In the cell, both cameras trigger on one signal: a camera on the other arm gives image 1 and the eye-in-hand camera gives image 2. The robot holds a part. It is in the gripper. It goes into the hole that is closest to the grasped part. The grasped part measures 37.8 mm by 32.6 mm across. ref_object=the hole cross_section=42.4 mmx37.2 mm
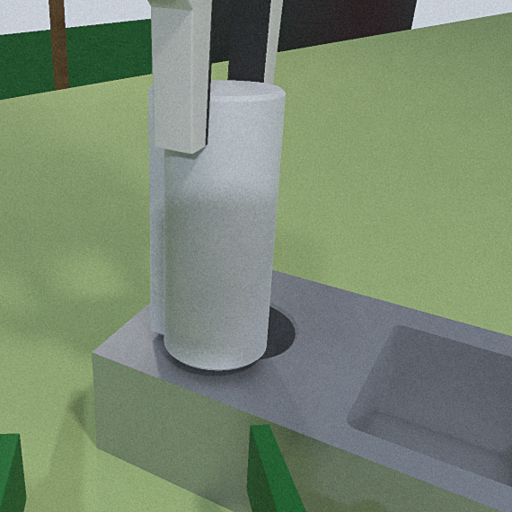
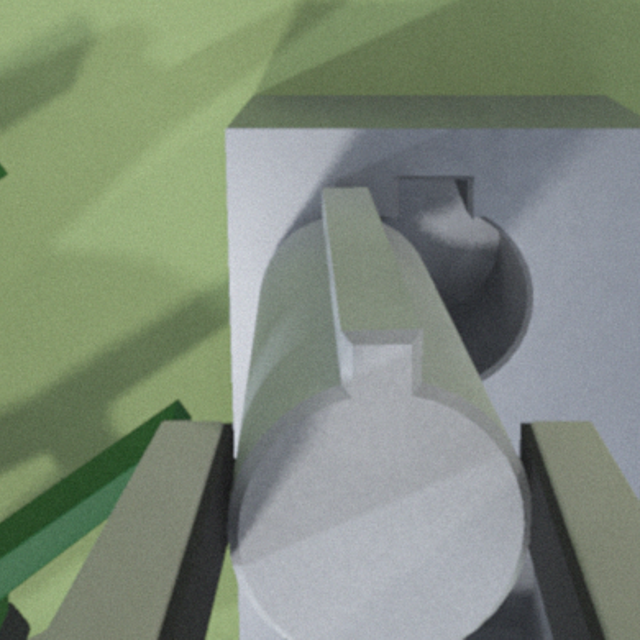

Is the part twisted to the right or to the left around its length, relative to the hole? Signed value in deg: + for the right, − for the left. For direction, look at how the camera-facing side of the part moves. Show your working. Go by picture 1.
Across its tip, its midline runs from (167, 331) to (266, 359)
Matched to the hole, that would run from (167, 331) to (266, 359)
So it's rolled about 0°
Final answer: 0

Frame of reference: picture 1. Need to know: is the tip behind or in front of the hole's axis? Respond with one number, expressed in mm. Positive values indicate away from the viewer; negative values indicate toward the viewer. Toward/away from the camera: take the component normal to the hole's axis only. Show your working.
Picture 1: tip at (214, 344), hole at (240, 325)
Picture 2: tip at (345, 297), hole at (432, 300)
Let g be the gap along the axis, d the offset away from picture 1's camera, and s the offset to the right in picture 1
s ≈ -7.9 mm
In picture 1 it looks -7.0 mm out along the axis: 0.83 g + 0.55 d + 0.01 s = -7.0
In picture 2 it looks -16.2 mm across the axis (right is positive): 0.98 d + 0.22 s = -16.2
Solving: g = 1.4 mm, d = -14.8 mm
Final answer: -14.8

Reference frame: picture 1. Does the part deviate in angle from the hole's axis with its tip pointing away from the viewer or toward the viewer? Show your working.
If it were straight, the part would be seen about 55° from end-on
It's seen about 60° from end-on
Its tail end leans 60 - 55 = 5° away from the viewer, so its tip points toward the viewer
Final answer: toward

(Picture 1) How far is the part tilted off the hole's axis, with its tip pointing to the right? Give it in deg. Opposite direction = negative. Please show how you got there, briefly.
Tip at (214, 344)
50 mm back along its center line: (220, 194)
If it were straight, that would be at (224, 199)
The difference has a component of 4.7 px to the left
At about 3.52 px/mm, that's 4.7 / 3.52 = 1.3 mm
Its tail end leans asin(1.3 / 50) = 1° that way, so its tip points to the right
Final answer: 1

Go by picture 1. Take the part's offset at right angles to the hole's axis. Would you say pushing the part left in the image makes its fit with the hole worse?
Yes

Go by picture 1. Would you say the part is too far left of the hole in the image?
Yes
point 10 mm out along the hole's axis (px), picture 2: (436, 321)
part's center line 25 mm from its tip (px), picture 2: (352, 344)
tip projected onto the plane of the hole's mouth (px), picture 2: (345, 294)
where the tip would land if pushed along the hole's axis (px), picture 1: (214, 349)

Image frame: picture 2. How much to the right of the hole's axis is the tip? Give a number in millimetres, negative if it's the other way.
-16.6
